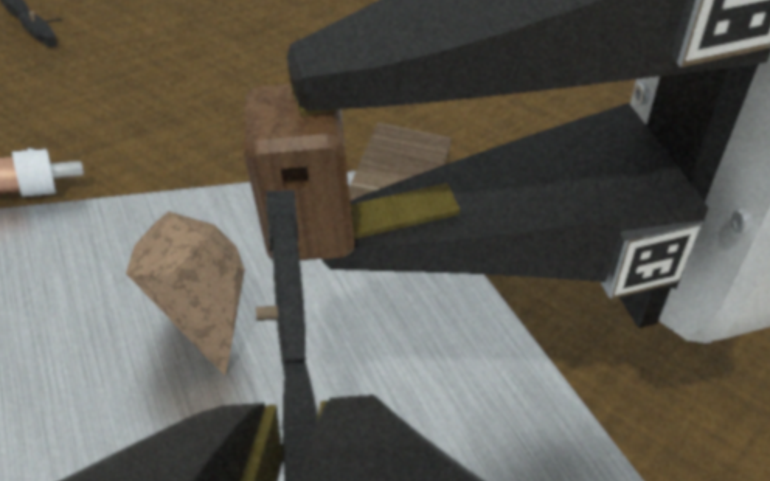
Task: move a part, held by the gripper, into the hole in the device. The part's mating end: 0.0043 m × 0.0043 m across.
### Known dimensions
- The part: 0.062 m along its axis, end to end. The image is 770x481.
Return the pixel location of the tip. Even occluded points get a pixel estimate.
(280, 198)
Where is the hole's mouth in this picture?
(295, 178)
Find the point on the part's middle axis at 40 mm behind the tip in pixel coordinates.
(301, 440)
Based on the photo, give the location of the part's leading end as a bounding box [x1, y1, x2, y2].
[266, 189, 294, 207]
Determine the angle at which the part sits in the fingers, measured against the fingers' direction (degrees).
49.0°
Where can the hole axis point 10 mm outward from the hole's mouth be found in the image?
(296, 219)
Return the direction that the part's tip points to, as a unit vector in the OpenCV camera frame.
[-0.11, -0.94, 0.32]
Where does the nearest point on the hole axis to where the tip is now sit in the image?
(296, 219)
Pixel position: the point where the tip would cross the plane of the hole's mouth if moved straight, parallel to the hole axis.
(279, 157)
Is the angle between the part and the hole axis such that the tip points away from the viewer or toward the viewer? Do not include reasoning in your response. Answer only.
Toward
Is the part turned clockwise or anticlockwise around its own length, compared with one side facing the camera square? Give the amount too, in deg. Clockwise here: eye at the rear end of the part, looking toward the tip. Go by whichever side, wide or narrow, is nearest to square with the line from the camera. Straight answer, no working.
Clockwise, 4.1°
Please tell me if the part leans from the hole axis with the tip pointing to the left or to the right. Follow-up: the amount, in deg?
Left, 3.3°
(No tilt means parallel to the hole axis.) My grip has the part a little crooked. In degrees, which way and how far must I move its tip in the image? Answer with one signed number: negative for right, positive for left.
-3.3°
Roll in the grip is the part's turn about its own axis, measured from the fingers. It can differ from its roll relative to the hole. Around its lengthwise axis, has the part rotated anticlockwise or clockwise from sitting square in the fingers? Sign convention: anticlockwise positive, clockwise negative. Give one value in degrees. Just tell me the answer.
-10.0
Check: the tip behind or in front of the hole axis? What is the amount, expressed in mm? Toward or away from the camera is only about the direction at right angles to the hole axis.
In front, 4.2 mm
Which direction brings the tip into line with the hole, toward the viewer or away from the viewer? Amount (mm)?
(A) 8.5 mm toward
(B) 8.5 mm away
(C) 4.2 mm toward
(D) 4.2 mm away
D
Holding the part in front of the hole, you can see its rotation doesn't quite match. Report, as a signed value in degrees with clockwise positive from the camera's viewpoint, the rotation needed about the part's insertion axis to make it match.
-9.3 degrees
